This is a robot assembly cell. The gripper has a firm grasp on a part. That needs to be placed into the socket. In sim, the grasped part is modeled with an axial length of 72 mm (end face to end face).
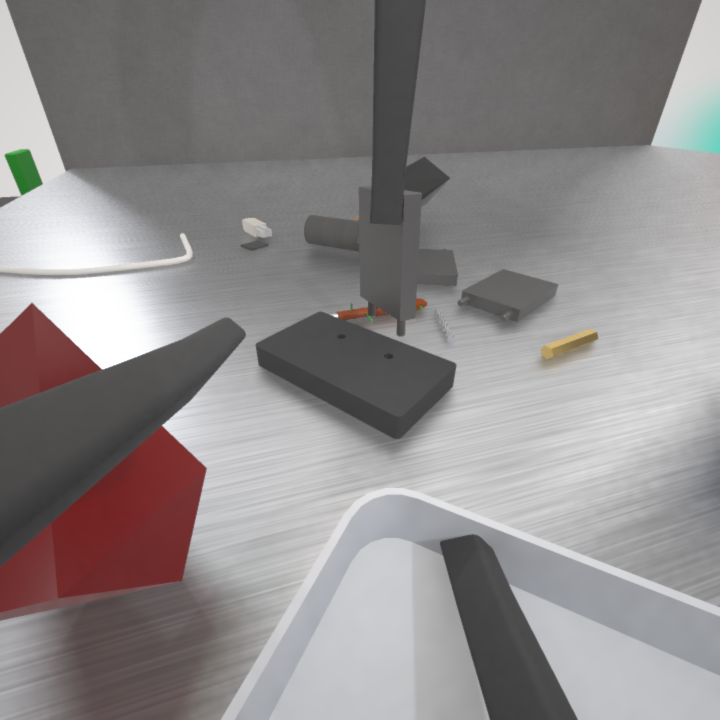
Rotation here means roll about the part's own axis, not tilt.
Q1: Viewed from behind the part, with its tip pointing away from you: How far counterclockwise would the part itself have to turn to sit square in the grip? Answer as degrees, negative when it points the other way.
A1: -32
